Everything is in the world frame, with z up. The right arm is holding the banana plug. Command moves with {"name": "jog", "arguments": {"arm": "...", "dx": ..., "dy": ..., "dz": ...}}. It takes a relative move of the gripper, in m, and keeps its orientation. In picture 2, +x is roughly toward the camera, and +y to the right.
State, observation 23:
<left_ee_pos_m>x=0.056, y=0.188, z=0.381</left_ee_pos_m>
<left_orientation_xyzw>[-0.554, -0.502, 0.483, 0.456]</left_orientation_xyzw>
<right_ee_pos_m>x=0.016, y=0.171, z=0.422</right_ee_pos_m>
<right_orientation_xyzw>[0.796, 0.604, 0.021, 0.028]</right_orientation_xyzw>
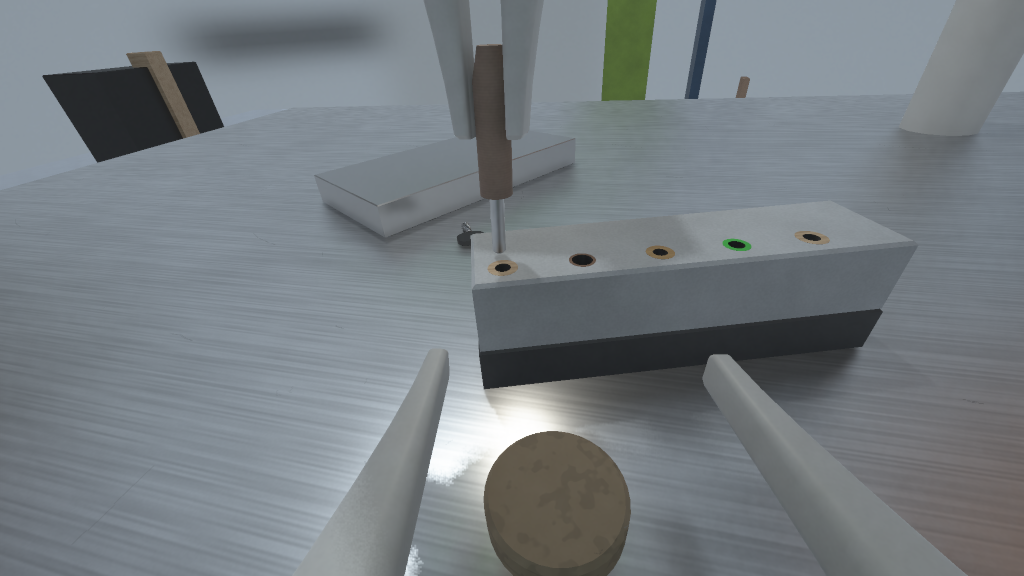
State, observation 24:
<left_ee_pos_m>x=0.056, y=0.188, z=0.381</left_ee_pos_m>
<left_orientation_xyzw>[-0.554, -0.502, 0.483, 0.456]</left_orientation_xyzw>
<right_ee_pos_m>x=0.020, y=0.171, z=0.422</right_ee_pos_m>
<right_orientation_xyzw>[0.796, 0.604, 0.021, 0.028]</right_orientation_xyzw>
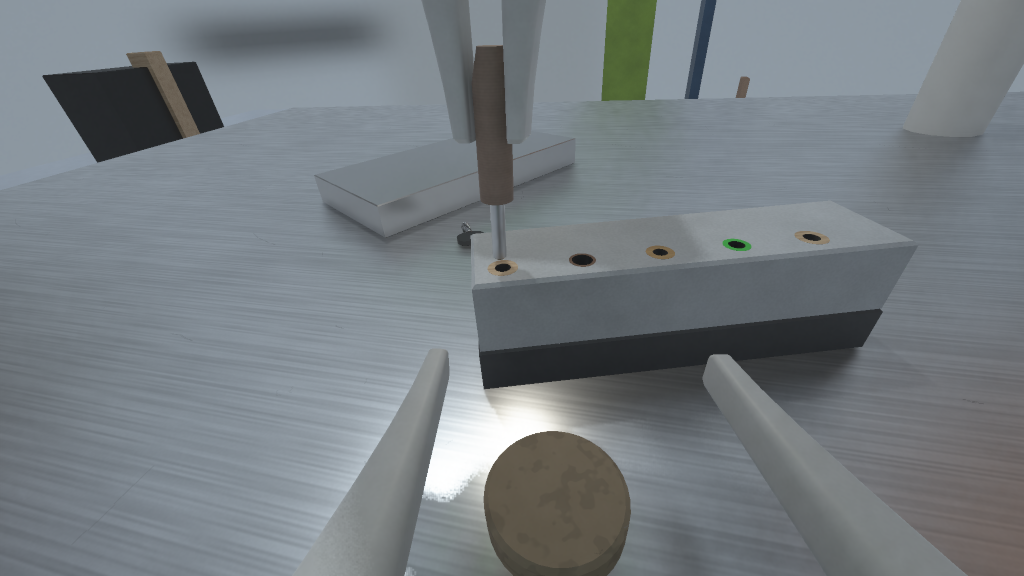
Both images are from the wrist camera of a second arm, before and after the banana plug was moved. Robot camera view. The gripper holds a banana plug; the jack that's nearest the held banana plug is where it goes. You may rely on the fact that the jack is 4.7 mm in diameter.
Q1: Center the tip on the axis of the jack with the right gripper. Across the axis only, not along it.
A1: {"name": "jog", "arguments": {"arm": "right", "dx": 0.003, "dy": 0.001, "dz": 0.000}}
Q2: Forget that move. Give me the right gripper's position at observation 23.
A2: x=0.016, y=0.171, z=0.422
